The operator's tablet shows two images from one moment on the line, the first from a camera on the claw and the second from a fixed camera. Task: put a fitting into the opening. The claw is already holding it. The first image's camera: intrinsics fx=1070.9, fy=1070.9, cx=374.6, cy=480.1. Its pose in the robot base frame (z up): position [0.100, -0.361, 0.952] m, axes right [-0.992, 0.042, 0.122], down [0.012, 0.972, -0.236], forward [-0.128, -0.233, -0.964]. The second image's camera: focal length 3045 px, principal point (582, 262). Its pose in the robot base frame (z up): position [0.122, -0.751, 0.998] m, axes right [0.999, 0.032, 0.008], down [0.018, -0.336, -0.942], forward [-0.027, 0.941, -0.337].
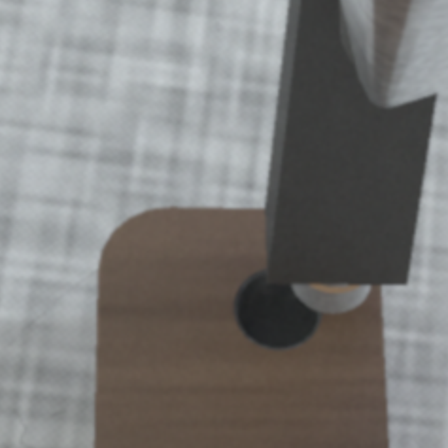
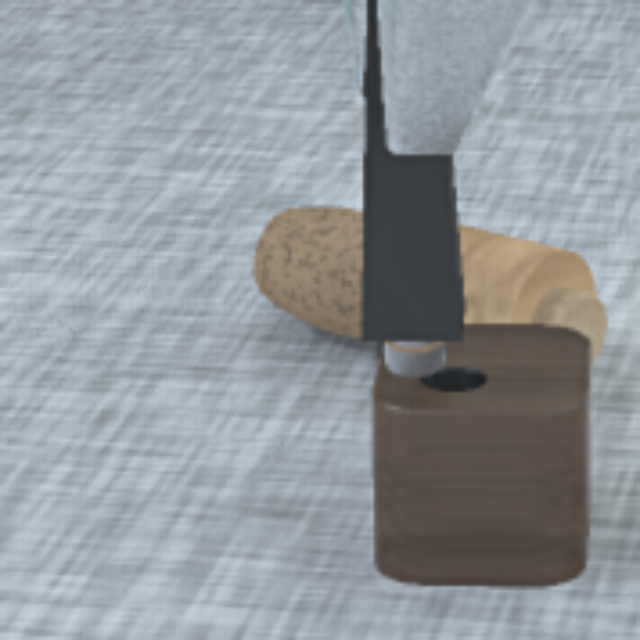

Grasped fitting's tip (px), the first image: (330, 280)
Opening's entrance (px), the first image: (278, 308)
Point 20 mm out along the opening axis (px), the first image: (287, 205)
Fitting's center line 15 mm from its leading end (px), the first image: (345, 173)
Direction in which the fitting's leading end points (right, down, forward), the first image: [-0.12, 0.40, 0.91]
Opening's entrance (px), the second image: (454, 379)
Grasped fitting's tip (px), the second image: (415, 362)
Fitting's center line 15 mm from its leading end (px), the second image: (411, 256)
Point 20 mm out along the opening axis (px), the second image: (453, 226)
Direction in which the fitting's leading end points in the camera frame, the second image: [0.00, 0.87, 0.50]
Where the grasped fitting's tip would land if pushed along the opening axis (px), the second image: (415, 383)
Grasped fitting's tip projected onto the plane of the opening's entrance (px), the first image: (328, 293)
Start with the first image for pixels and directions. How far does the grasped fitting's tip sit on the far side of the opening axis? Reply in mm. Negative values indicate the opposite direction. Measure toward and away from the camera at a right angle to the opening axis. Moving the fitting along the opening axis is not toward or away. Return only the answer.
2.3
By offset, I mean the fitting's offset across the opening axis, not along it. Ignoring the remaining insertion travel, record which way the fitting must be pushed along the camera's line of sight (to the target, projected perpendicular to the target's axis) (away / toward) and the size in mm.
Toward, 2.3 mm
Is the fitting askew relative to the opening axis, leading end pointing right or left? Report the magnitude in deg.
1° right
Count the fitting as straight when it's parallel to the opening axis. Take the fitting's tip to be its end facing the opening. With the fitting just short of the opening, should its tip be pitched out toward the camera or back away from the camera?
Back away from the camera
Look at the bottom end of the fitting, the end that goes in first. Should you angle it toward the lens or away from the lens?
away
